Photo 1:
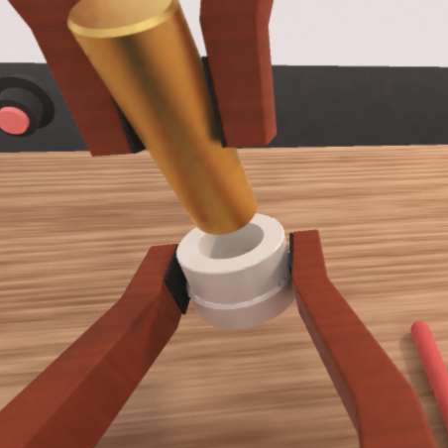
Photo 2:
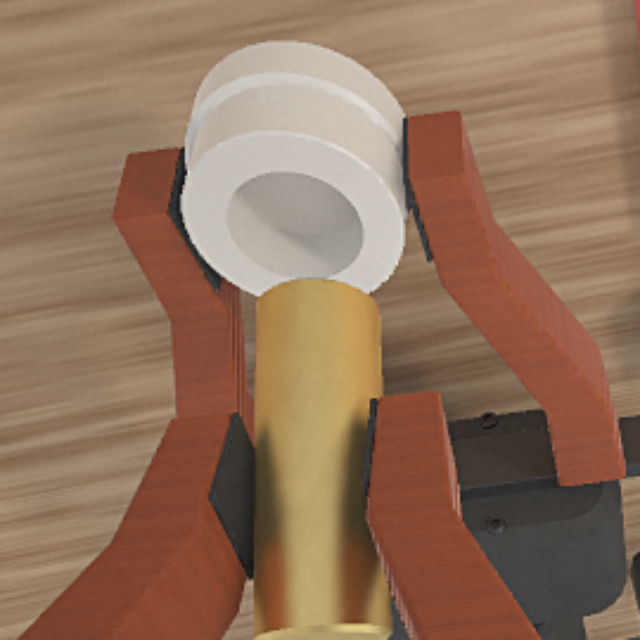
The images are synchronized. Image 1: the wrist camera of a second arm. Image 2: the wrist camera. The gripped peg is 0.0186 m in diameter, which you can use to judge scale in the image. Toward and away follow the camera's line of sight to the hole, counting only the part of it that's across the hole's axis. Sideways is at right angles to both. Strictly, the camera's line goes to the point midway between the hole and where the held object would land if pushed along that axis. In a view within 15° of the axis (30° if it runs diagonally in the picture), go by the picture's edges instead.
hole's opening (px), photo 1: (231, 239)
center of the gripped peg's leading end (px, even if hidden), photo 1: (226, 211)
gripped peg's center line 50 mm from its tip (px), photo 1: (132, 25)
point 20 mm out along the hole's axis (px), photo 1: (213, 183)
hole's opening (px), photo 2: (296, 228)
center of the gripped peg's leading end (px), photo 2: (319, 306)
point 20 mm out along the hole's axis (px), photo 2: (285, 314)
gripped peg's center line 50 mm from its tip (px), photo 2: (324, 620)
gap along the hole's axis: 13.2 mm
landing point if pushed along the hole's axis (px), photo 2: (324, 252)
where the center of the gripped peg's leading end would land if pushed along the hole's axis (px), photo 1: (237, 247)

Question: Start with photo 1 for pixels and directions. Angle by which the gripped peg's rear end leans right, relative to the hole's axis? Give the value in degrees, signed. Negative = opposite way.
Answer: -6.6

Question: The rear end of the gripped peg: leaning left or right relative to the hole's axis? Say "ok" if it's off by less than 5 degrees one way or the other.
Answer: left

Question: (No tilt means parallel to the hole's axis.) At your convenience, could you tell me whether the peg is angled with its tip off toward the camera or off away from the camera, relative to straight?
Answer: Away

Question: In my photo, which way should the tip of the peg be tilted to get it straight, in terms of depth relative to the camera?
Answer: Toward the camera

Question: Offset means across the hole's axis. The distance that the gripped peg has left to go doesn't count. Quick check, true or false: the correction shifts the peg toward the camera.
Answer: False

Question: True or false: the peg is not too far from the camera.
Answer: True

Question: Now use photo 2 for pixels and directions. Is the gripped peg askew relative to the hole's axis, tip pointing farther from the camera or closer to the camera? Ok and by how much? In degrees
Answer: closer, 16.9 degrees

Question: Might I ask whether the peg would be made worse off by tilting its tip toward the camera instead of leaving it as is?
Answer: Yes

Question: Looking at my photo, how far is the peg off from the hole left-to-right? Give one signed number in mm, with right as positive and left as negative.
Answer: +4.7 mm
